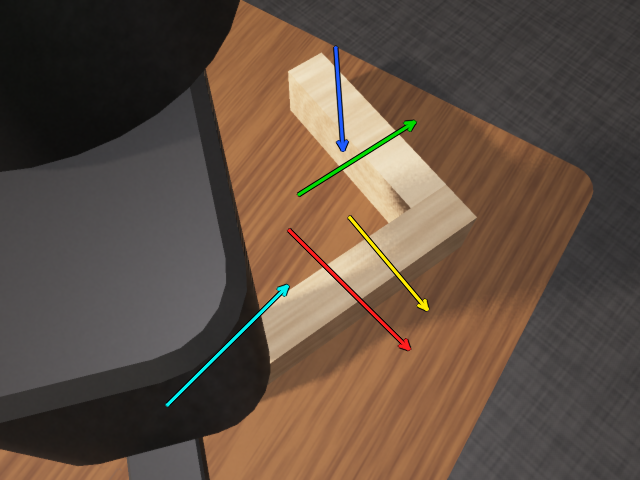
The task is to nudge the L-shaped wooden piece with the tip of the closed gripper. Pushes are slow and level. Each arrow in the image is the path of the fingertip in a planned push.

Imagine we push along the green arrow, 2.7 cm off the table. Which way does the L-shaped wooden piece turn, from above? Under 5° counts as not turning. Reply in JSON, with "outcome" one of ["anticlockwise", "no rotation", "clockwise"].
{"outcome": "clockwise"}
